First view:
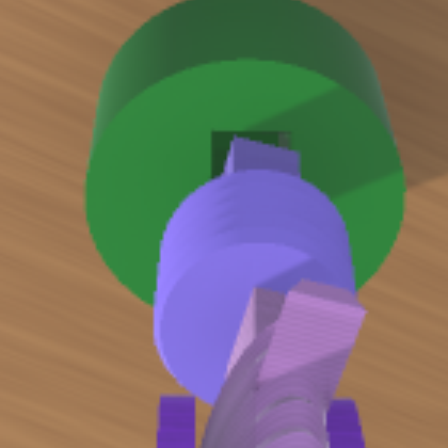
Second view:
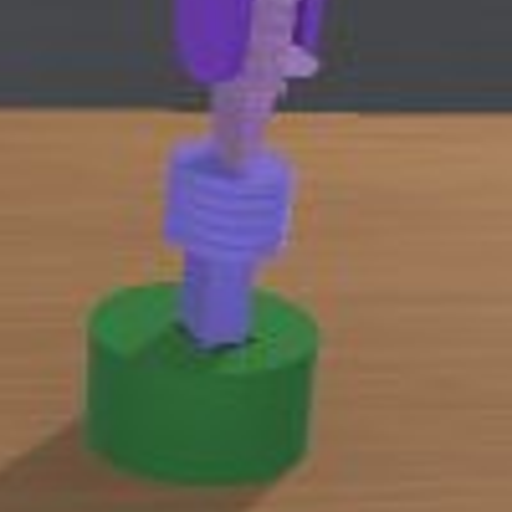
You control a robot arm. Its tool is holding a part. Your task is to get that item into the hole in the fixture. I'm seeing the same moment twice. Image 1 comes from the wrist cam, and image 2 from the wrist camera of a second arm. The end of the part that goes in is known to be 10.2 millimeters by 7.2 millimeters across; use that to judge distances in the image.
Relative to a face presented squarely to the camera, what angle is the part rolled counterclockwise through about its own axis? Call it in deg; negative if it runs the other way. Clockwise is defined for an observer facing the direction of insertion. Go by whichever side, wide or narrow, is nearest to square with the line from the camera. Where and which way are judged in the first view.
-16
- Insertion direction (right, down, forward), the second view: [-0.06, 0.93, 0.37]
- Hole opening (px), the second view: [213, 333]
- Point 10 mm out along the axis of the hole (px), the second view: [217, 272]

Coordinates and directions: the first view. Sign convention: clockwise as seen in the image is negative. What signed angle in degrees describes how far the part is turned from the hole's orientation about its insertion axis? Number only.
-14

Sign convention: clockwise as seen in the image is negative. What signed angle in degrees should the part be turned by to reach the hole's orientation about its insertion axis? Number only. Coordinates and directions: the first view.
14
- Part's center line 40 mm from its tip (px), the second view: [243, 79]
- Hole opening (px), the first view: [250, 177]
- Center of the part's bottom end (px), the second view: [210, 330]

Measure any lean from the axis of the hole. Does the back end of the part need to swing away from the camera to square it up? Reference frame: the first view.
Yes

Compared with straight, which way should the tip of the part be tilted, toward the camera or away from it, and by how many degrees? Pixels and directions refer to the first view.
Toward the camera, 3°
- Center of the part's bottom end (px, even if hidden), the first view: [253, 181]
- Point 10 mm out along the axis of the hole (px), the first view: [253, 228]
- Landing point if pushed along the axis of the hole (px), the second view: [210, 333]
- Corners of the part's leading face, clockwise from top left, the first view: [235, 136], [295, 151], [271, 225], [212, 211]

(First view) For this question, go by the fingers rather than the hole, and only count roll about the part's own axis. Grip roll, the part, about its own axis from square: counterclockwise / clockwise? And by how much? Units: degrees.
Clockwise, 14 deg
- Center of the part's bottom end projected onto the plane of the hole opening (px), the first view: [253, 179]
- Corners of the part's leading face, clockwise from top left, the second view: [179, 317], [220, 315], [243, 342], [201, 345]
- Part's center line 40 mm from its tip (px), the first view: [256, 421]

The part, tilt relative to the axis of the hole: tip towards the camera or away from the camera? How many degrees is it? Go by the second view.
Away, 1 deg
